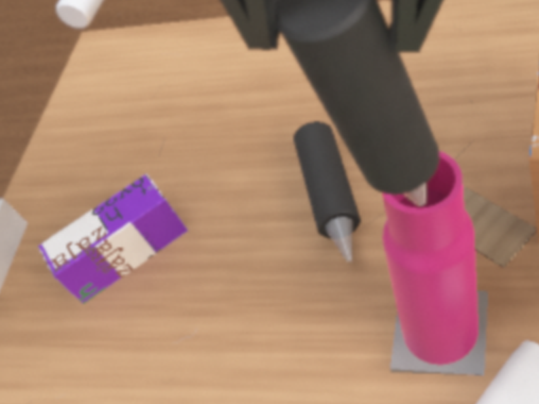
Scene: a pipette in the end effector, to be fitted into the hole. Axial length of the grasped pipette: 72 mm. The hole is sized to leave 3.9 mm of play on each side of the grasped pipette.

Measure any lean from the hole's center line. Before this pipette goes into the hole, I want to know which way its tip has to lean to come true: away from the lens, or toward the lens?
Toward the lens

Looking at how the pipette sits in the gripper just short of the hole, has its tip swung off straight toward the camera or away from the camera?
Its tip has swung 3.0° away from the camera.

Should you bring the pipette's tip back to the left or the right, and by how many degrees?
The left, 10.2°

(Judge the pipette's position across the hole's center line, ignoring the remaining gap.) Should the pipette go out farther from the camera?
Yes

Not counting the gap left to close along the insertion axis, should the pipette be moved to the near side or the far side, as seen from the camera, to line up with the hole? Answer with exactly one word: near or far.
far

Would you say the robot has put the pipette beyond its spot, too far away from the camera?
No
